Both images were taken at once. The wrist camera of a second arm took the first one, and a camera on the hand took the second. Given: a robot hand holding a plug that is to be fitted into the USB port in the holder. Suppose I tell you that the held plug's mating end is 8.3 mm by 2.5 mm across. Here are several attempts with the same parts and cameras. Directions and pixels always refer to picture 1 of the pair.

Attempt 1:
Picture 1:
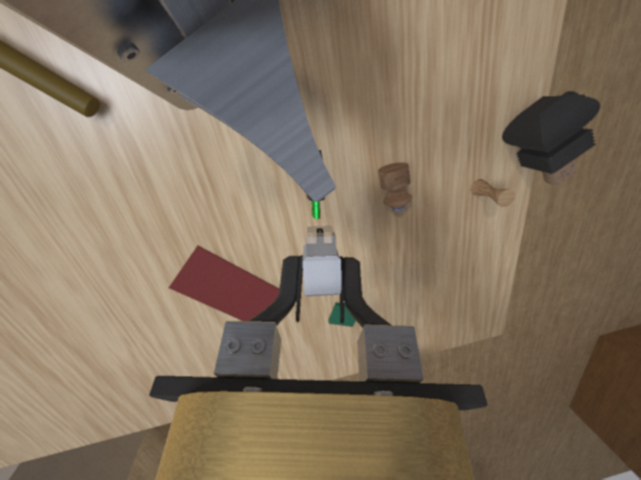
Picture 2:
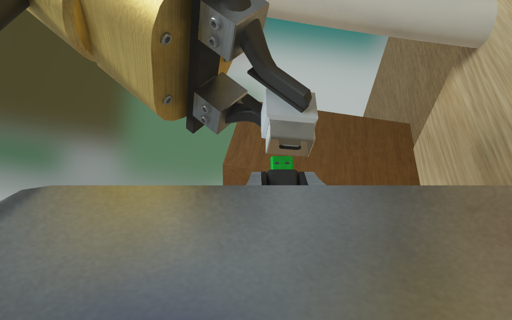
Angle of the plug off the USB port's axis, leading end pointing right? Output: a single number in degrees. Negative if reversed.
0
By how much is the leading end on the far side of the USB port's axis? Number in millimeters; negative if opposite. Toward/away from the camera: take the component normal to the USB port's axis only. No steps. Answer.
-4
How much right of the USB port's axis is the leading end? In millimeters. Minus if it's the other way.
-1
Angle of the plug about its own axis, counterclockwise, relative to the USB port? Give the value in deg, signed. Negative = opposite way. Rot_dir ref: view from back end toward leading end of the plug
7
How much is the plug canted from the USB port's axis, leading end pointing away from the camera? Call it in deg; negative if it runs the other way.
0
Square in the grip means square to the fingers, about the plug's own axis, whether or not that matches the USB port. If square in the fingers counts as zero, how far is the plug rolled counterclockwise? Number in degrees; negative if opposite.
0
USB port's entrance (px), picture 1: (319,230)

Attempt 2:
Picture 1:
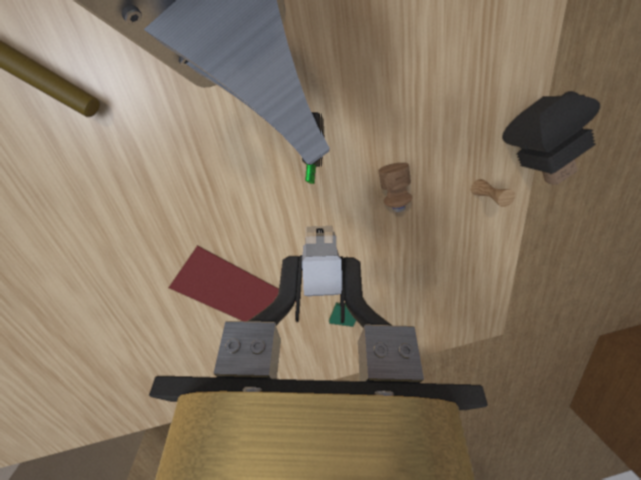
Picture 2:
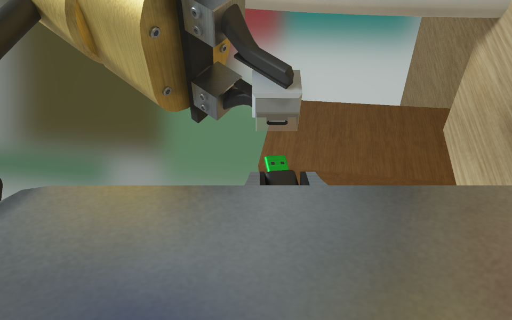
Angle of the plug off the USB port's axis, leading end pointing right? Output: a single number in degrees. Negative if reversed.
-7
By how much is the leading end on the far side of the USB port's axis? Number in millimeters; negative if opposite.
-2
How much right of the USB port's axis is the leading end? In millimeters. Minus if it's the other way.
-3
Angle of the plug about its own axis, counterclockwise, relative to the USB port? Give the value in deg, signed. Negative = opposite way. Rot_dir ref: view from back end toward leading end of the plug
-14
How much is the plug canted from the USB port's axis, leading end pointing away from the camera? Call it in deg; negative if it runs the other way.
-11
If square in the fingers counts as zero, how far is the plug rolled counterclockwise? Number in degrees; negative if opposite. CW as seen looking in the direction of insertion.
-15
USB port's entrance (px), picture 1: (319,230)

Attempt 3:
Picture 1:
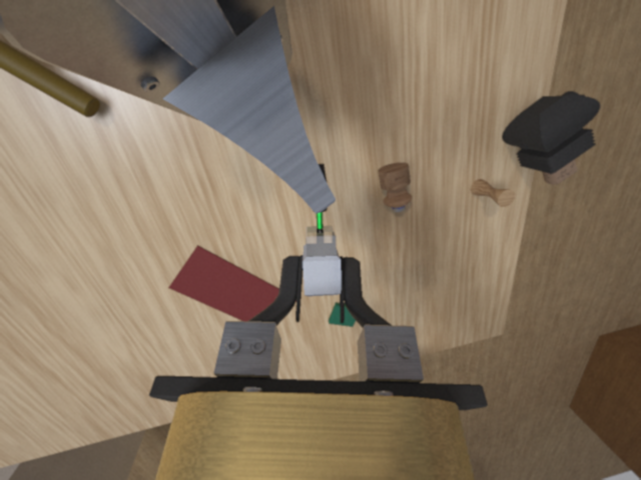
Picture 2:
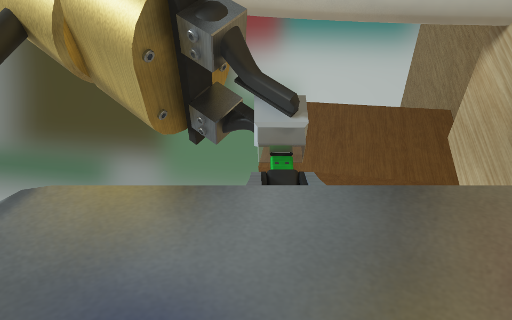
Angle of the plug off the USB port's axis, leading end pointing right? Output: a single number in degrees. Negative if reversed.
0
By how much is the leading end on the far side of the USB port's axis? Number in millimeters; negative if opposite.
0
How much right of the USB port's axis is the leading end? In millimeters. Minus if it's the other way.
0
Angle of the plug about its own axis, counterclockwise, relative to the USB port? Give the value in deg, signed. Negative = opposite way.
0
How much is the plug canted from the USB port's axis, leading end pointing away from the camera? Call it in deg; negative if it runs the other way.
0
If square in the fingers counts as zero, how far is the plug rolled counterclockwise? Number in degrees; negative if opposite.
0
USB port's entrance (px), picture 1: (319,230)

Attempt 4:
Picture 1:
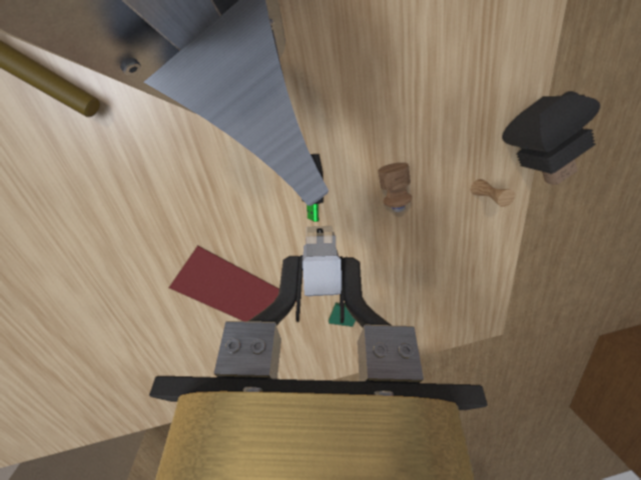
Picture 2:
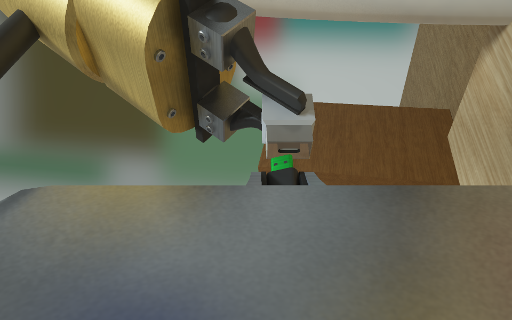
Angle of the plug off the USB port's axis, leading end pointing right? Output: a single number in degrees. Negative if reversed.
0
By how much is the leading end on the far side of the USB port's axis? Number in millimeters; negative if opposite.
-3
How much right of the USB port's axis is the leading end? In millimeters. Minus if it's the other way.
-3
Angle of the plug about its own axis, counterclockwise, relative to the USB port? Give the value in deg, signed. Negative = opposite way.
22
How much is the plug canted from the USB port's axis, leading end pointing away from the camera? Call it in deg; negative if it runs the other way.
0
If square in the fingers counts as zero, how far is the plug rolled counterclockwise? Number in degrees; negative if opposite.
22
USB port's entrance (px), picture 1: (319,230)

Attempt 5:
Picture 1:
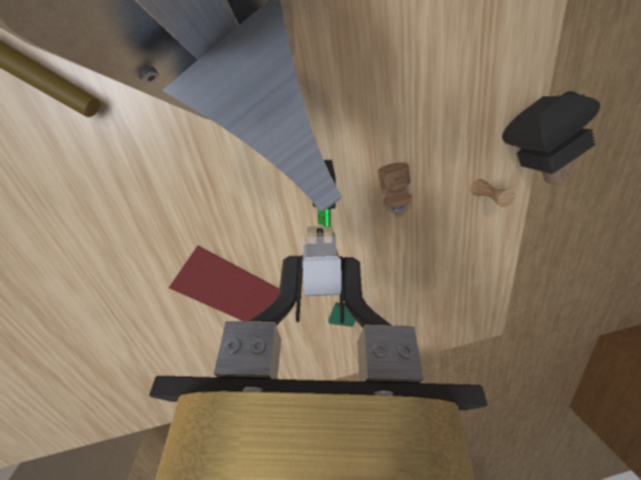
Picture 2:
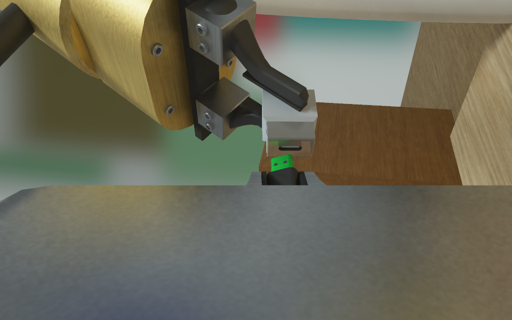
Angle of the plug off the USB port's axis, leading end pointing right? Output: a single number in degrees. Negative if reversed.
0
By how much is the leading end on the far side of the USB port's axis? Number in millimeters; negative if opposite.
-3
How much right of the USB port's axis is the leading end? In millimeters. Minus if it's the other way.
2
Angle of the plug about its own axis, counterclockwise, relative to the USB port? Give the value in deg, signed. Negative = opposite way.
25
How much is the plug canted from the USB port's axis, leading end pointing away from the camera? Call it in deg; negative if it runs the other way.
0
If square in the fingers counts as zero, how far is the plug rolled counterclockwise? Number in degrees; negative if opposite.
25
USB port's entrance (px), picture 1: (319,230)

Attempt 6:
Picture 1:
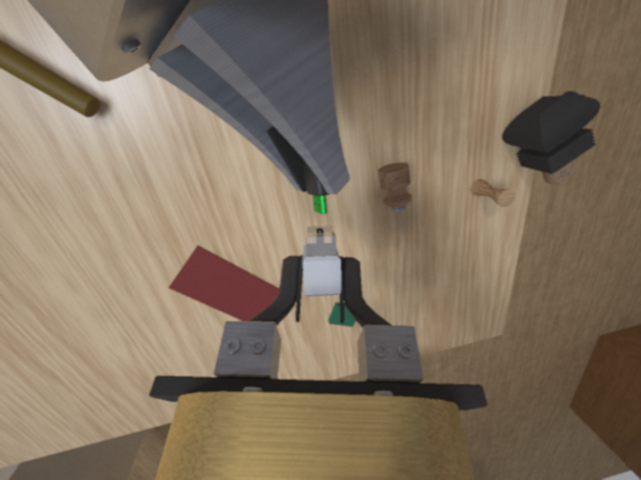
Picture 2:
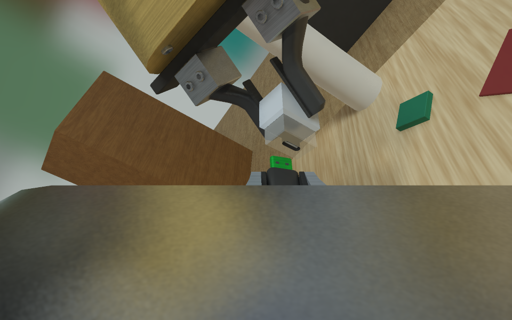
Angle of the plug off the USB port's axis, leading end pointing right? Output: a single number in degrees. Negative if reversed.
5
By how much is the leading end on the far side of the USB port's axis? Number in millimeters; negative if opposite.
-6
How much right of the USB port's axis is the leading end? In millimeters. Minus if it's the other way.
1
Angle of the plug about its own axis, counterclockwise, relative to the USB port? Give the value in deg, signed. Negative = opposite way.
23
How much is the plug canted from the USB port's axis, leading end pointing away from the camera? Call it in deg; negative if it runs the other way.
3
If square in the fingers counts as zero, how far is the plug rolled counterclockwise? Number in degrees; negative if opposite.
-14
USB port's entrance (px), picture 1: (319,230)
